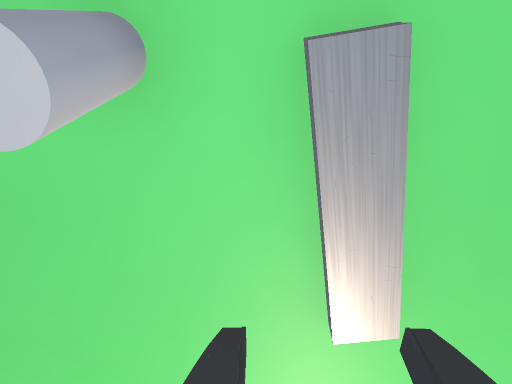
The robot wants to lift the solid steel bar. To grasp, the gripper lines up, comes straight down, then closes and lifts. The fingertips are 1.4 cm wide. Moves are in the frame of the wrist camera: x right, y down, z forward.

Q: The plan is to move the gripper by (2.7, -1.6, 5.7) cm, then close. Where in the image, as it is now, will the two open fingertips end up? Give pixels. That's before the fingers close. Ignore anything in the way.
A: (294, 269) and (407, 269)

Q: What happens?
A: It swings in the fingers, since they grip too far from its center of mass.

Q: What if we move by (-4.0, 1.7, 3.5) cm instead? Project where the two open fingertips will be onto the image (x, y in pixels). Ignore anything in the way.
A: (171, 341) and (296, 342)

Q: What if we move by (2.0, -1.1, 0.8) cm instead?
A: (291, 305) and (439, 305)

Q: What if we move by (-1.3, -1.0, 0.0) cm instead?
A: (215, 313) and (370, 314)

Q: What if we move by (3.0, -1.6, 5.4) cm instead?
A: (301, 270) and (415, 270)
